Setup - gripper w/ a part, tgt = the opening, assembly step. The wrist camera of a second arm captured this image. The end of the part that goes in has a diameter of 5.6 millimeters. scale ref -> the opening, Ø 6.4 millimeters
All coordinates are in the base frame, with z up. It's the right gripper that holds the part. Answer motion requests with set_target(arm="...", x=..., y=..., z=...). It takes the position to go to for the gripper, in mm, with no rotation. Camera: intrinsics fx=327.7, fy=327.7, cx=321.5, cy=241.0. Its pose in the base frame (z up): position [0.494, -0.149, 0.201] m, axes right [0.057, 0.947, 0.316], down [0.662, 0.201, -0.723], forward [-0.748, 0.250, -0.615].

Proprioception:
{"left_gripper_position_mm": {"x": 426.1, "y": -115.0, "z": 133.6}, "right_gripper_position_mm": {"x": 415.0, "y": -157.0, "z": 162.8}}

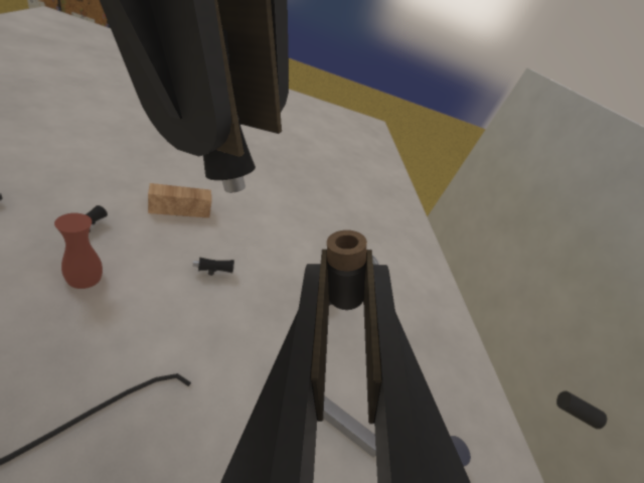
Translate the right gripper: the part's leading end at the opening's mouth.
set_target(arm="right", x=423.4, y=-124.9, z=160.0)

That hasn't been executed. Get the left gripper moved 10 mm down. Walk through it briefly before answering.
Now at {"x": 426.1, "y": -115.0, "z": 133.6}
Move by {"x": 0.0, "y": 0.0, "z": -10.0}
x: 426.1 + 0.0 = 426.1
y: -115.0 + 0.0 = -115.0
z: 133.6 - 10.0 = 123.6
So: set_target(arm="left", x=426.1, y=-115.0, z=123.6)
